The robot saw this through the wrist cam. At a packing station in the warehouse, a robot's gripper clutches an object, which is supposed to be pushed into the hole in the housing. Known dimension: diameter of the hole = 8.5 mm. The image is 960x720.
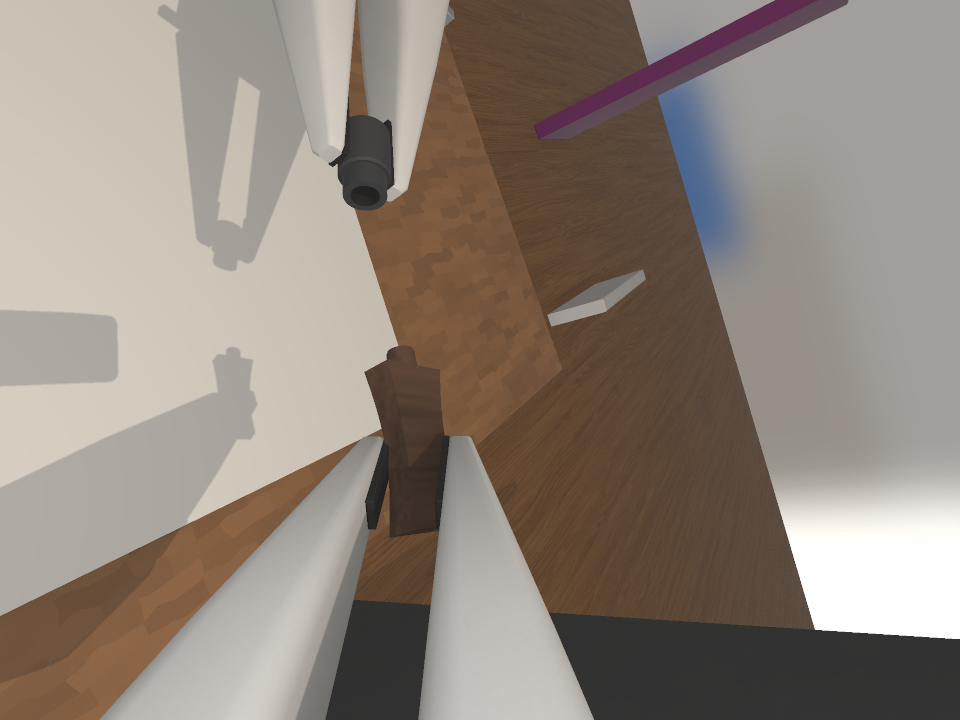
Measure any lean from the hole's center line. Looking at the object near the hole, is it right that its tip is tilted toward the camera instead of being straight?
Yes
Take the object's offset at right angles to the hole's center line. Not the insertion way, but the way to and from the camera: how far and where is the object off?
6 mm too far from the camera
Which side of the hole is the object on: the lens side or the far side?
the far side
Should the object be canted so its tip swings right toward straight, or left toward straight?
Right
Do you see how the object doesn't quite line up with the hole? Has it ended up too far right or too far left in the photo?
It's ended up too far right.
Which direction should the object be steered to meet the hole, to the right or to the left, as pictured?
It should be steered to the left.
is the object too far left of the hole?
no
